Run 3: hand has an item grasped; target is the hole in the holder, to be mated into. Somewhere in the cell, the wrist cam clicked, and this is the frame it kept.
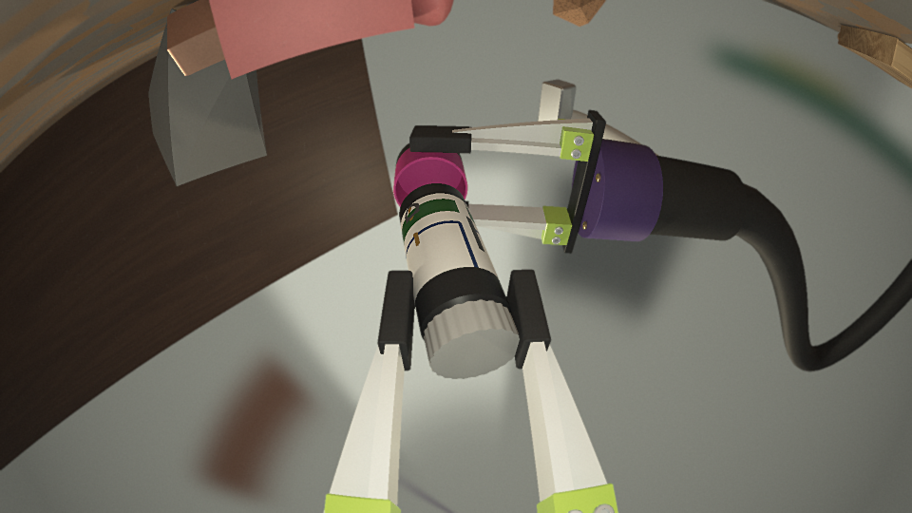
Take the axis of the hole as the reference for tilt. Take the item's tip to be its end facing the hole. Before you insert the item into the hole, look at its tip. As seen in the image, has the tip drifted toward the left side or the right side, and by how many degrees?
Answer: The left side, 8 degrees
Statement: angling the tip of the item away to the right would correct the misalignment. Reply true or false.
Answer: true
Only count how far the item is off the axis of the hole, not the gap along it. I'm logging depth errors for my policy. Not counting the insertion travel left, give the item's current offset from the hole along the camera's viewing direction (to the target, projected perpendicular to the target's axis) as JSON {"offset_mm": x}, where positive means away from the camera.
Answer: {"offset_mm": -2}
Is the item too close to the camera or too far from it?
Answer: Too close
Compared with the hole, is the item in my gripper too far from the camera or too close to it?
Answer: It's too close to the camera.
